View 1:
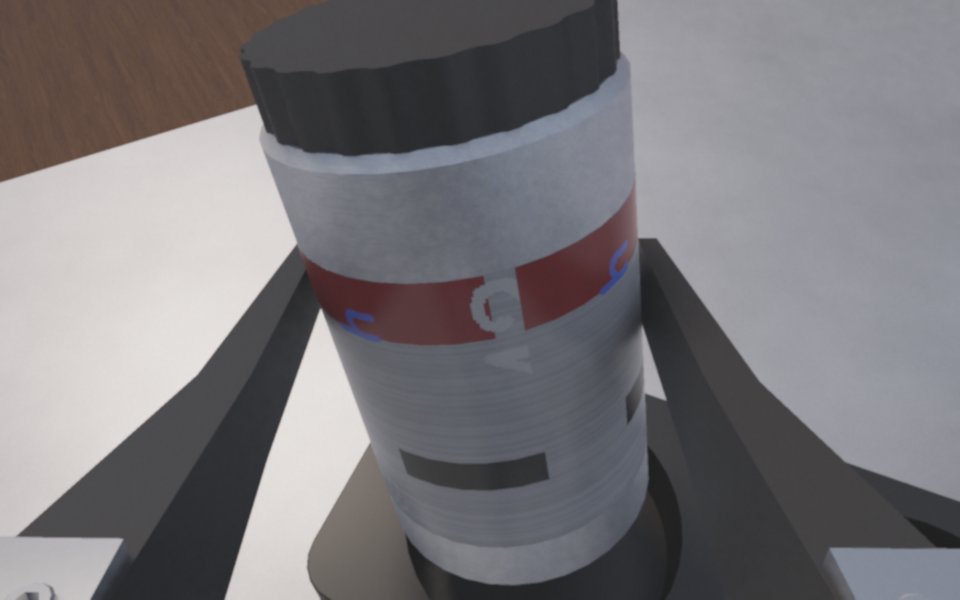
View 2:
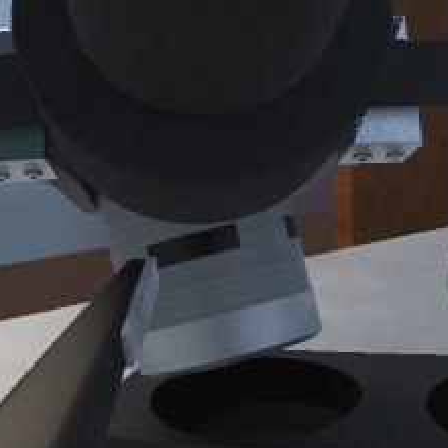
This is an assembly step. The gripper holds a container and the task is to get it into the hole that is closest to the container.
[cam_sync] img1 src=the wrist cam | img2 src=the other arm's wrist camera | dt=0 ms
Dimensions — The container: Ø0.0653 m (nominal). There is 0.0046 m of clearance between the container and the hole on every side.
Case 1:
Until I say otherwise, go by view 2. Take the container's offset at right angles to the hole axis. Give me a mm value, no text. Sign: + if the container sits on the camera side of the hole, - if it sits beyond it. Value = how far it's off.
-3.8
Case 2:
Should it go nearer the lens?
Yes
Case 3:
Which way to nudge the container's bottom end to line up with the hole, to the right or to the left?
right
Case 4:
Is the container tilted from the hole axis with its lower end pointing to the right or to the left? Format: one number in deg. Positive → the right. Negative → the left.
+12
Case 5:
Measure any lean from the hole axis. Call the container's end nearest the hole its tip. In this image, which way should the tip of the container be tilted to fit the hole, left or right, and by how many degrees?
Left, 12 degrees
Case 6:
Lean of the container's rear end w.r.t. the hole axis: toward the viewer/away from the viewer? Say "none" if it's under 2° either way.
away
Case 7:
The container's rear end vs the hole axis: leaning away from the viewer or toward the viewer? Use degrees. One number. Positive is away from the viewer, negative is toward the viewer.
+15
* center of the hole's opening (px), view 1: [542, 511]
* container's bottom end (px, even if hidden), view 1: [519, 474]
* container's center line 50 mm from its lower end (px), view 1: [488, 322]
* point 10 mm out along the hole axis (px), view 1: [545, 495]
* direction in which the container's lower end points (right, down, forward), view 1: [0.17, 0.81, 0.57]
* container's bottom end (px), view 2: [232, 355]
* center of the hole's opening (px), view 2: [255, 393]
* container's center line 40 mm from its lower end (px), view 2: [204, 244]
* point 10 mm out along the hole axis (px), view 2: [254, 366]
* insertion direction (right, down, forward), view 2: [0.03, 0.98, 0.19]
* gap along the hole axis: 13.2 mm
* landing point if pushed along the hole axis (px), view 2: [234, 390]
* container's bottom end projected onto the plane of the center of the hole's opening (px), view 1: [516, 495]
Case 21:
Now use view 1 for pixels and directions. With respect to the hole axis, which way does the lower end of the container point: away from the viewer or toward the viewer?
toward
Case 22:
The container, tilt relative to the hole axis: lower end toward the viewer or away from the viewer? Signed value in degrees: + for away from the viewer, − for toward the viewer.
-14
